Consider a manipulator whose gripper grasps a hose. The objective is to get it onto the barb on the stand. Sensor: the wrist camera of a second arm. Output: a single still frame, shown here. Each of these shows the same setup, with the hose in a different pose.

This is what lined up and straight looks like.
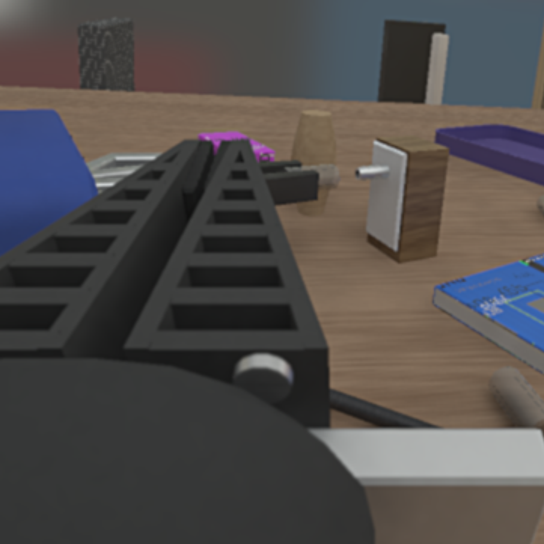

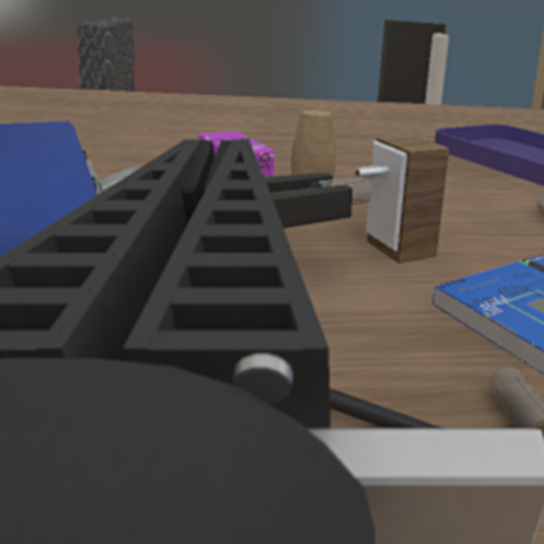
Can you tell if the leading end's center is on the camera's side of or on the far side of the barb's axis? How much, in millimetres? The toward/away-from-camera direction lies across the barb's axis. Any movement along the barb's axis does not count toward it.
22.7 mm to the camera's side
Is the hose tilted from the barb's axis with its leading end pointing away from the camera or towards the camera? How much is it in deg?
8° away

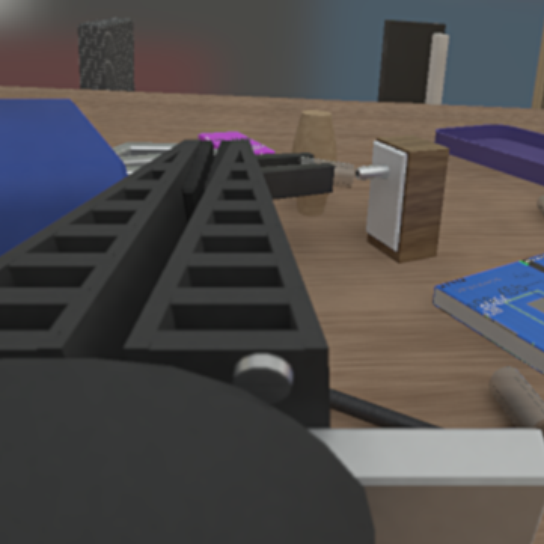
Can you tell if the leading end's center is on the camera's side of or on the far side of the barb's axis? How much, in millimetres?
5.9 mm to the camera's side
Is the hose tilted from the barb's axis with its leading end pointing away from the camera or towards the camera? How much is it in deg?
15° towards

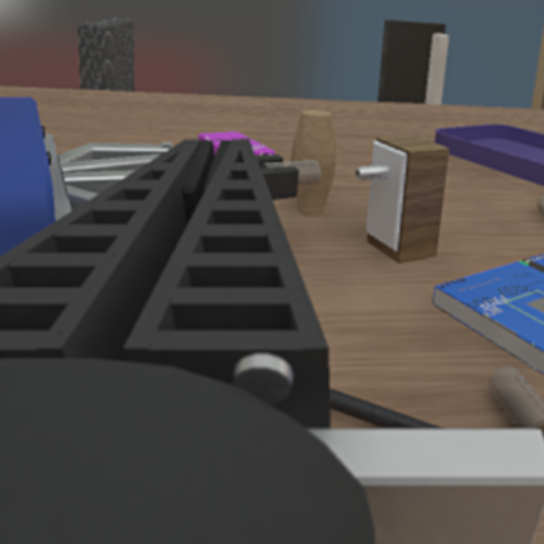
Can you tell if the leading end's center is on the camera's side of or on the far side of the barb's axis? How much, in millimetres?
0.2 mm to the camera's side
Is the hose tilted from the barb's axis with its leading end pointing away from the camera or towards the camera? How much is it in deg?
1° towards

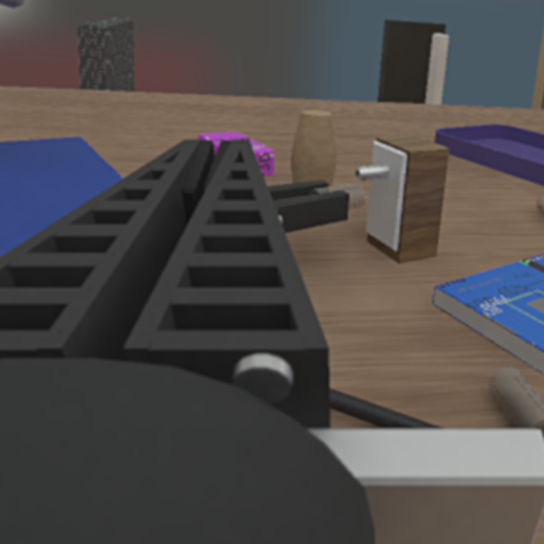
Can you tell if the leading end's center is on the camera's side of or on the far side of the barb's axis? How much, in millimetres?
0.2 mm to the camera's side
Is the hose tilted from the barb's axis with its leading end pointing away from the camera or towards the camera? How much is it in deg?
4° away

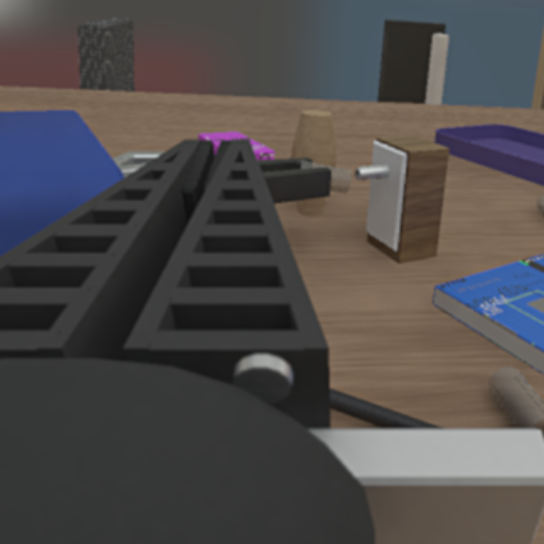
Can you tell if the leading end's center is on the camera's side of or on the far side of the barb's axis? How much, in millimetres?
1.7 mm to the far side
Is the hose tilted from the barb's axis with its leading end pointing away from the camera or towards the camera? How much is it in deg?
10° towards

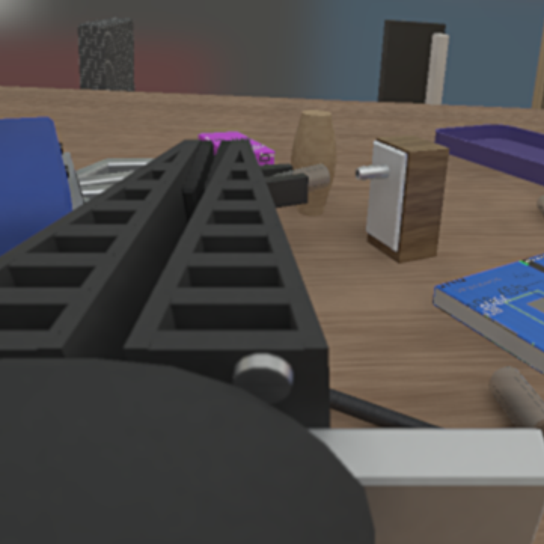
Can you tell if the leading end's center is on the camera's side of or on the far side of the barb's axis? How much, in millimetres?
2.6 mm to the far side
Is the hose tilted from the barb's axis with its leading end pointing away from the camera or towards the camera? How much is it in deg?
3° towards

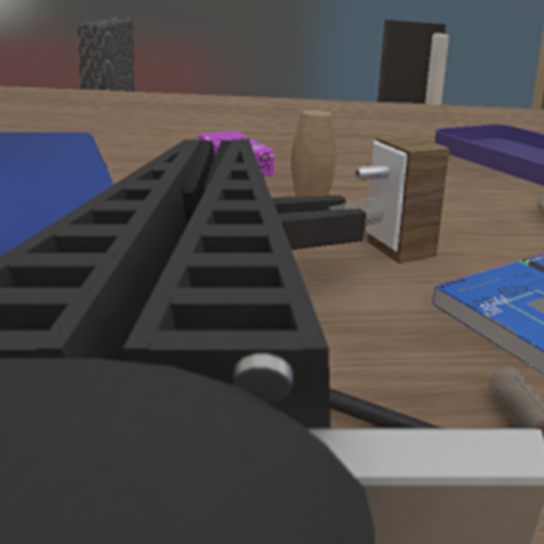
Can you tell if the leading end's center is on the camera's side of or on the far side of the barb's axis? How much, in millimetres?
22.6 mm to the camera's side
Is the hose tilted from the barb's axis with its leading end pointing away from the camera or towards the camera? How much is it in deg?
3° away
